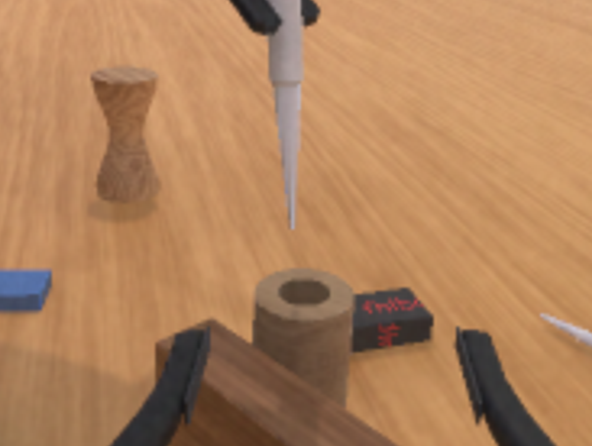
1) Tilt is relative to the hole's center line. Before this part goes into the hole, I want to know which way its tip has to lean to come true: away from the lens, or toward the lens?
Away from the lens
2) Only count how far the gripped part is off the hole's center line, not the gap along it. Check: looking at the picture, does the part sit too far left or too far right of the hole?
Too far left
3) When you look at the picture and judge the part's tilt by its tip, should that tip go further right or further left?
The tip should go further left.
